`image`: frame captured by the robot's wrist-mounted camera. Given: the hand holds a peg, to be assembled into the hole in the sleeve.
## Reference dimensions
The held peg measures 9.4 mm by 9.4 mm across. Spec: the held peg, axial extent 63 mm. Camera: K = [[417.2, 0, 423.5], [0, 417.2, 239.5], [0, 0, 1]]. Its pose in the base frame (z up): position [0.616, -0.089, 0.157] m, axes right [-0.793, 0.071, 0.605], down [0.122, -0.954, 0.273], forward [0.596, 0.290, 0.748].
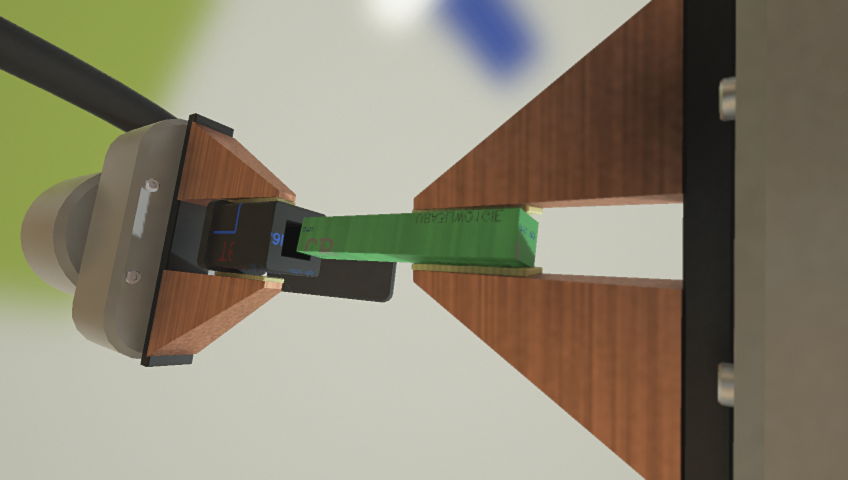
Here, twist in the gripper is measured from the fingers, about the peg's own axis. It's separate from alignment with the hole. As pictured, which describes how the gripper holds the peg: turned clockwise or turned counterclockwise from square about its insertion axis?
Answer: It's held turned clockwise from square.
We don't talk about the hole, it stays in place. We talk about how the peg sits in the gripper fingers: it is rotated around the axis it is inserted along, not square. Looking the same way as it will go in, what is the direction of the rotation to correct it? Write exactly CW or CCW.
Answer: CCW
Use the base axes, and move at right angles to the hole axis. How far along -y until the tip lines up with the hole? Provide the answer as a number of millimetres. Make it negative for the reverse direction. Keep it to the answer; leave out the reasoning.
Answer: -0.5
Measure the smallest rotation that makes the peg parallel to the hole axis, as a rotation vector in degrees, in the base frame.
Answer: [0, 2, 0]
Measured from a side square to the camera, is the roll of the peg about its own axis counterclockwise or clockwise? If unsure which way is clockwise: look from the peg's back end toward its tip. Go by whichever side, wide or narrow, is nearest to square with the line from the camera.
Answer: Clockwise
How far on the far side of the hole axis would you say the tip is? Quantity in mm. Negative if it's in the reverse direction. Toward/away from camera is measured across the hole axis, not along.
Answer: -4.3
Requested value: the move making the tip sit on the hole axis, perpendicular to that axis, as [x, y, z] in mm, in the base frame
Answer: [0.3, 0.5, 4.3]
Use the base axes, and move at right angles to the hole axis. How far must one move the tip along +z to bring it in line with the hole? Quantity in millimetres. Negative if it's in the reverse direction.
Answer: 4.3
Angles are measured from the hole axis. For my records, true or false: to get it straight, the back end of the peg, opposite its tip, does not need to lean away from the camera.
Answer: False
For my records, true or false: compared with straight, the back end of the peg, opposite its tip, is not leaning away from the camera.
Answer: True
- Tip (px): (313, 238)
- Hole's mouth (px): (298, 240)
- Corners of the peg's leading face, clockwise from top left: (303, 217), (329, 227), (323, 258), (296, 251)
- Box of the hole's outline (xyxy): [281, 219, 314, 260]
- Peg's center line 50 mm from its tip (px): (468, 239)
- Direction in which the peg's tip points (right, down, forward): [-0.80, 0.00, 0.60]
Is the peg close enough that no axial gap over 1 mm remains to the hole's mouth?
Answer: No
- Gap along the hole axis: 11.7 mm
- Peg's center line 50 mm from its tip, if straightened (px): (473, 241)
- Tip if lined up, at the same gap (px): (325, 241)
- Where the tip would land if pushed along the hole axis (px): (286, 238)
